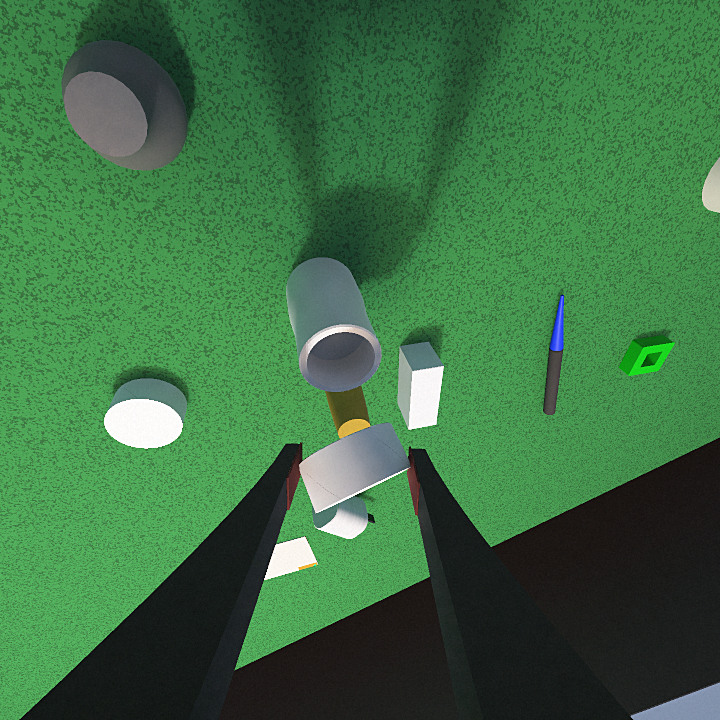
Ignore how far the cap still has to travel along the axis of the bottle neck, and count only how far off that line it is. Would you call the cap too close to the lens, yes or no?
No
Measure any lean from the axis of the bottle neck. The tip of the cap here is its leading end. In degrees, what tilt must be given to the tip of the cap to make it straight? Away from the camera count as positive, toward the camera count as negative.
+31.6°
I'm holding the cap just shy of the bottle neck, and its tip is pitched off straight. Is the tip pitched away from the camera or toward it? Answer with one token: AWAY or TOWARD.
TOWARD
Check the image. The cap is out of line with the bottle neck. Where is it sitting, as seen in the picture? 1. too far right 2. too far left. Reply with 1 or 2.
2
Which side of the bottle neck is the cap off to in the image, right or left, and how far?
Left, 6 mm
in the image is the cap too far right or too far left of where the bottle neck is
too far left
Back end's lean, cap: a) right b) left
a
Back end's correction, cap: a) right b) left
b
